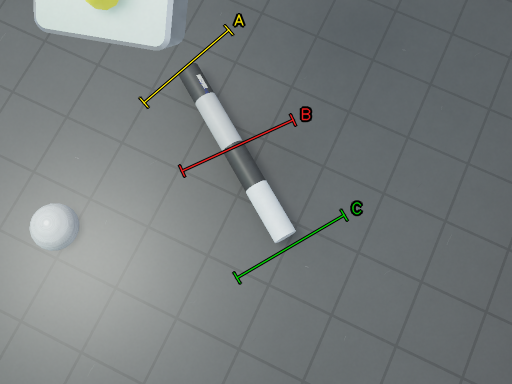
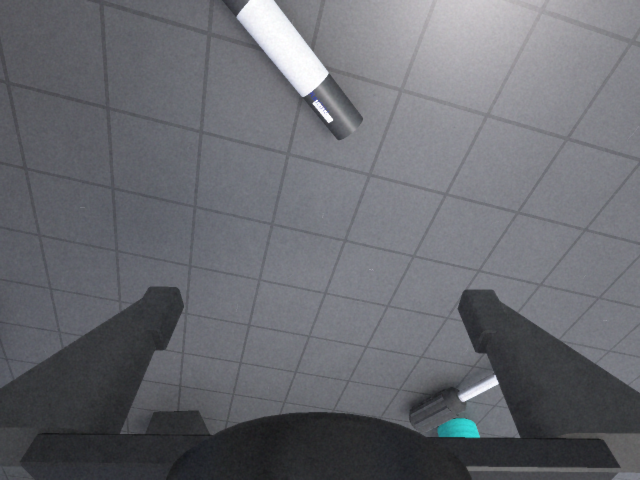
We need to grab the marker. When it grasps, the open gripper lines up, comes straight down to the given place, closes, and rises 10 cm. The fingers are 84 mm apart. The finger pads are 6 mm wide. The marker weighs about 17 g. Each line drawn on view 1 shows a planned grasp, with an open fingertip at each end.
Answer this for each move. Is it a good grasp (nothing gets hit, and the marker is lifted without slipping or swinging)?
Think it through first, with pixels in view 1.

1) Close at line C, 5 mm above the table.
Open fingertips: (237, 277) and (344, 215)
Way in: clear.
Between the pads: nothing. They close 4 mm to the side of it.
Answer: No
